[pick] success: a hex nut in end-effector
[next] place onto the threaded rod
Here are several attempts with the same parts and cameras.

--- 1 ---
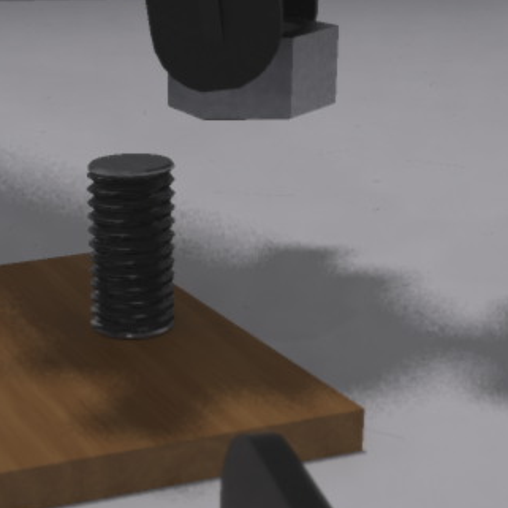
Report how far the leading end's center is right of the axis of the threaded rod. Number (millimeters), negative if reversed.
21.2
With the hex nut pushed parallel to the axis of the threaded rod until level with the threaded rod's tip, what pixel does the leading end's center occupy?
[249, 149]
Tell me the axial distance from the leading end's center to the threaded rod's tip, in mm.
7.9 mm

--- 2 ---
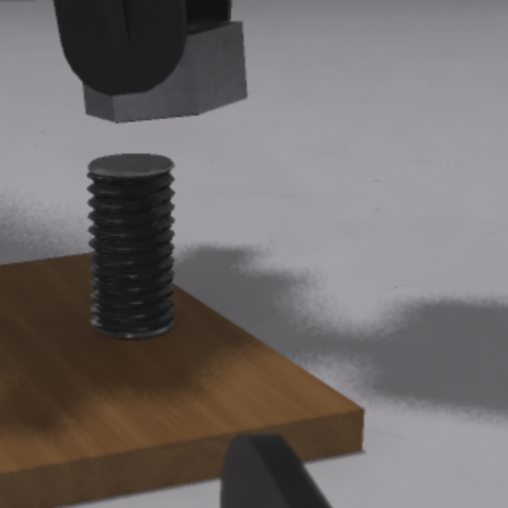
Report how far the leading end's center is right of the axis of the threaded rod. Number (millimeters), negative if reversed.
6.4
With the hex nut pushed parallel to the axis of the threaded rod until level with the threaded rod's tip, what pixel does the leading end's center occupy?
[165, 149]
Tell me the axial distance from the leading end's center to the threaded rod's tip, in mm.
7.8 mm

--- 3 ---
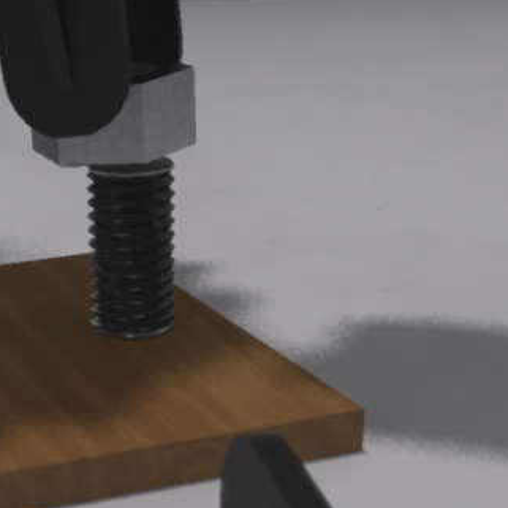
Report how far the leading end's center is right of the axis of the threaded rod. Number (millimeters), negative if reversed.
-3.0
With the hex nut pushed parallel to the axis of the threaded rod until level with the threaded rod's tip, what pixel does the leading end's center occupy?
[113, 161]
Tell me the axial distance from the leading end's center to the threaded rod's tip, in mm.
2.4 mm

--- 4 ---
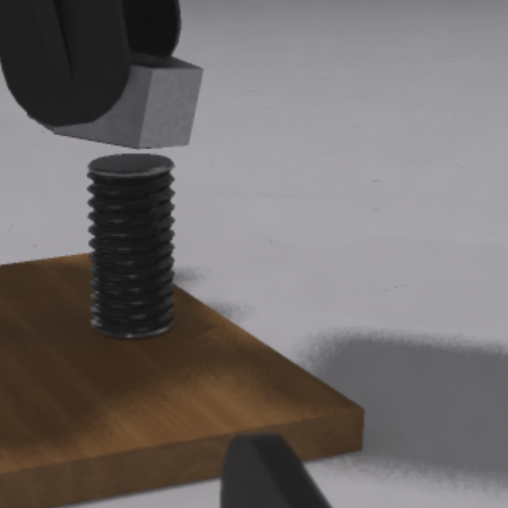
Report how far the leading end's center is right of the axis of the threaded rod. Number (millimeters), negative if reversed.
-4.2
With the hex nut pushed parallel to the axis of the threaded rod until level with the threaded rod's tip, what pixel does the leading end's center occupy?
[107, 161]
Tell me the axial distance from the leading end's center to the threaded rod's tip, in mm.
5.4 mm
